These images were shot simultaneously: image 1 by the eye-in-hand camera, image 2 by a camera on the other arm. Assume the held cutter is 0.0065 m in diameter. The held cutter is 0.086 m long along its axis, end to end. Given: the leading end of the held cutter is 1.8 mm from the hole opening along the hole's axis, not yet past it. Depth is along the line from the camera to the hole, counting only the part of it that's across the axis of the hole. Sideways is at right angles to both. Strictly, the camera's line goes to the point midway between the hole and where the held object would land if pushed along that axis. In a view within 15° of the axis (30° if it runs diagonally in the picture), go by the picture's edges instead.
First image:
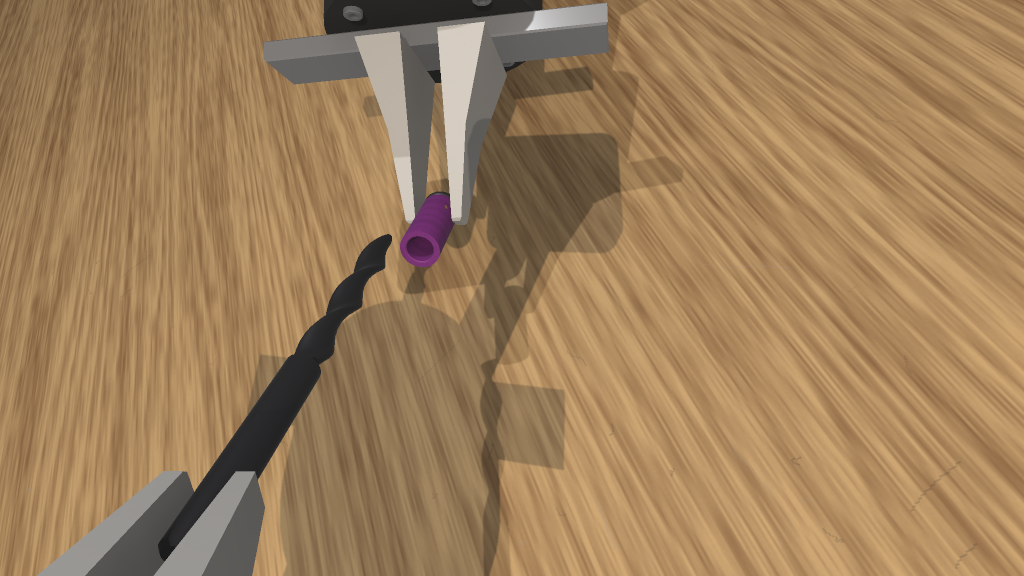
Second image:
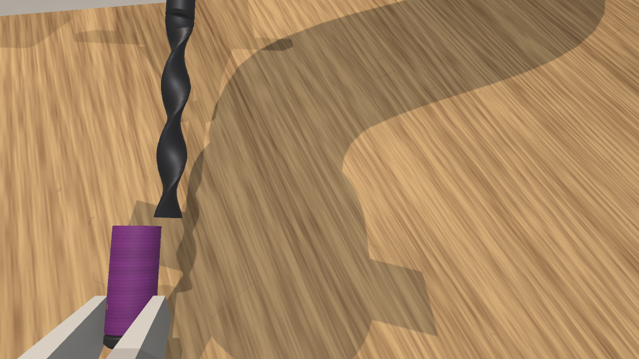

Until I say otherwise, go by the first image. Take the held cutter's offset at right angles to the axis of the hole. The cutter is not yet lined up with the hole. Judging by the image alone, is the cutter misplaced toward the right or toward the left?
Toward the left

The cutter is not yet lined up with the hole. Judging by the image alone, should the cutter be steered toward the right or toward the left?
Toward the right
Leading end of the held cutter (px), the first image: (383, 243)
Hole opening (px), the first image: (419, 249)
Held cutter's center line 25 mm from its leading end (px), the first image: (348, 299)
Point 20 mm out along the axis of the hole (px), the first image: (396, 292)
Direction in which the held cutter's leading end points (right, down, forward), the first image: [0.13, -0.53, 0.84]
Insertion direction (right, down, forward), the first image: [0.13, -0.53, 0.84]
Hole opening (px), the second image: (137, 226)
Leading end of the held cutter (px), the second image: (168, 217)
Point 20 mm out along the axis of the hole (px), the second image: (143, 140)
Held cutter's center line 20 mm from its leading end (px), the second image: (173, 129)
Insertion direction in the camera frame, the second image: [0.00, 0.99, -0.15]
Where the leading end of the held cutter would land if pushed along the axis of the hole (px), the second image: (167, 225)
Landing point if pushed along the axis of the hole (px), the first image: (386, 240)
